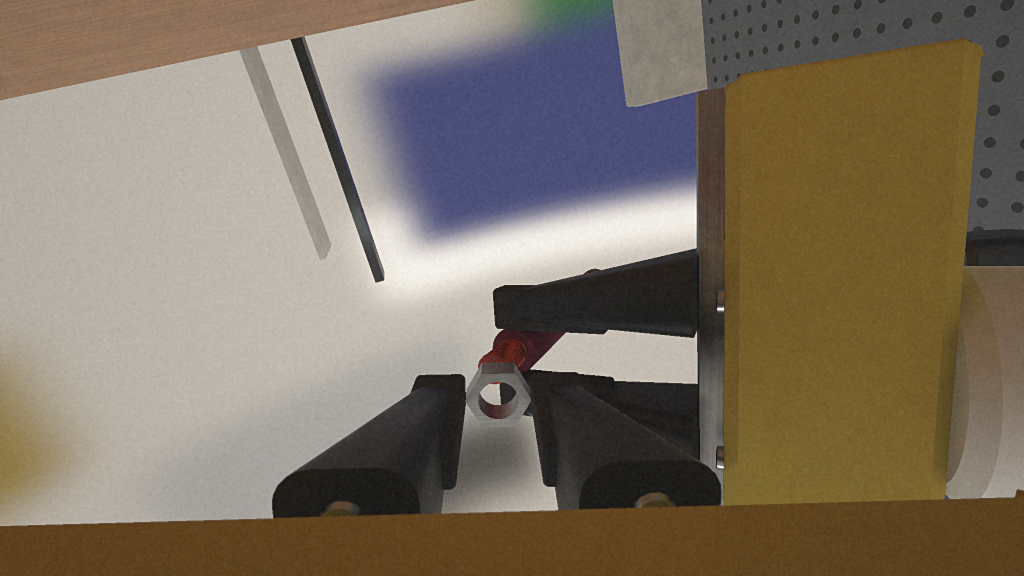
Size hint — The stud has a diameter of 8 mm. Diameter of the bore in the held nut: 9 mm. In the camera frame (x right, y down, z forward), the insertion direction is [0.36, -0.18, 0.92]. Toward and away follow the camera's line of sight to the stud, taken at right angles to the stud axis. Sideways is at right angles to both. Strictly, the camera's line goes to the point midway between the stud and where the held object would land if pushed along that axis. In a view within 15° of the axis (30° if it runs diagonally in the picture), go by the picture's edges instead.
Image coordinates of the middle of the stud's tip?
(491, 369)
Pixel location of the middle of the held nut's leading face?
(498, 387)
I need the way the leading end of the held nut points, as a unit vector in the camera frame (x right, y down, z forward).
[-0.03, -0.23, 0.97]
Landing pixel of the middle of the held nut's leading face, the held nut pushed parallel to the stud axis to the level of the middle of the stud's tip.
(503, 382)
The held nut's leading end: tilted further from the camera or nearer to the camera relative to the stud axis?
further
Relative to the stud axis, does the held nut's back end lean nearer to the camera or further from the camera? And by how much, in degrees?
15° nearer
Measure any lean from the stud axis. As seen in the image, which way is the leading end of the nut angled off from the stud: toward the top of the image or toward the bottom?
top
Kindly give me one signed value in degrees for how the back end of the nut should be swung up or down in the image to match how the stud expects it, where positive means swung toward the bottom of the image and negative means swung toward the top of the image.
-18°
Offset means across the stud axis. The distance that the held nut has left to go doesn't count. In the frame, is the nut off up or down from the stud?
down
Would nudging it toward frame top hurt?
No
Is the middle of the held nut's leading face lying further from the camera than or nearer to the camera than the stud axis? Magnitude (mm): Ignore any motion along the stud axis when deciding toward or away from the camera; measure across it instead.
0.3 mm nearer
